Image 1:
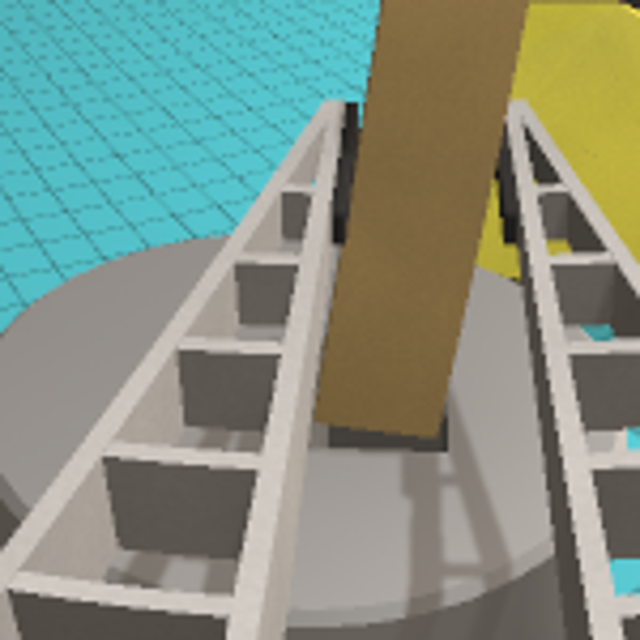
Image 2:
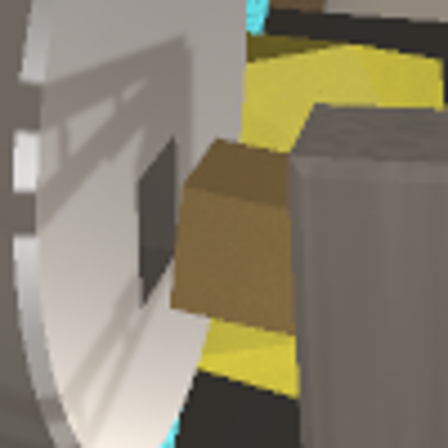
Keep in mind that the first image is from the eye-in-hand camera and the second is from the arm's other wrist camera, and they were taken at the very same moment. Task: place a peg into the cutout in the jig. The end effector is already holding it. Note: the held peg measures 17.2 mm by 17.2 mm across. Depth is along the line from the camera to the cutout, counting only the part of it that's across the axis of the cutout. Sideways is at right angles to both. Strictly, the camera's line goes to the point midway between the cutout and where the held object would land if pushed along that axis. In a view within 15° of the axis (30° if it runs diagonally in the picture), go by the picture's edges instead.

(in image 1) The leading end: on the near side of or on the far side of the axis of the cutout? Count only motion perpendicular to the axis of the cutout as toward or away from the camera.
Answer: near side
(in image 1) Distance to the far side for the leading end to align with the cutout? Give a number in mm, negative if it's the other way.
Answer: 2
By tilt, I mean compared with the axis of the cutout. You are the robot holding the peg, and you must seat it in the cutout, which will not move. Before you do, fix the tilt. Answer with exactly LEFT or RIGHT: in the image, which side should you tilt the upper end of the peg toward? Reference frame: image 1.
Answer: LEFT
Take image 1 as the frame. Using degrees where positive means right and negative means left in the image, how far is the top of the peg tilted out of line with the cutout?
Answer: 7°
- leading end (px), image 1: (377, 395)
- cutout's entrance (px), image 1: (385, 412)
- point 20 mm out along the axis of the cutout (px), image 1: (389, 309)
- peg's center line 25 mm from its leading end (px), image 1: (403, 260)
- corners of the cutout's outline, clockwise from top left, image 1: (328, 375), (445, 380), (448, 452), (320, 446)
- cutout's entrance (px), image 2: (158, 219)
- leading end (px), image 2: (192, 220)
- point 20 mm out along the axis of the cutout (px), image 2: (310, 237)
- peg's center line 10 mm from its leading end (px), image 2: (269, 238)
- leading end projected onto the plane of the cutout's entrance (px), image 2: (154, 215)
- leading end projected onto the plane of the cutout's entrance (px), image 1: (376, 420)
